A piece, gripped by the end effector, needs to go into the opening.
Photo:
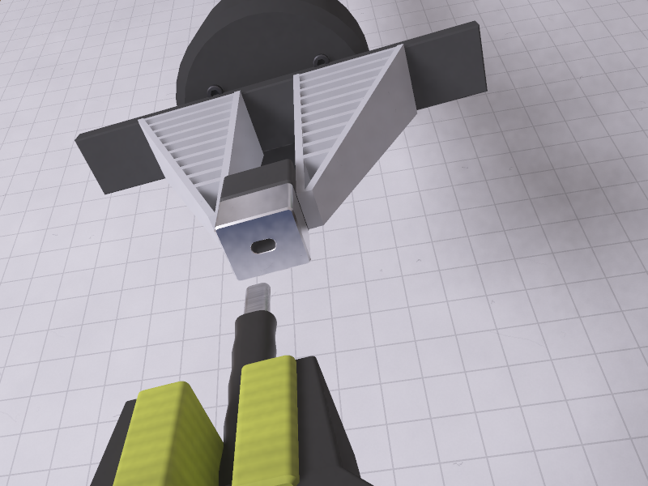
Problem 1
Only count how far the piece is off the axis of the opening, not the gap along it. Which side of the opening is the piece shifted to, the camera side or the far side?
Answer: The camera side, 1.4 mm.
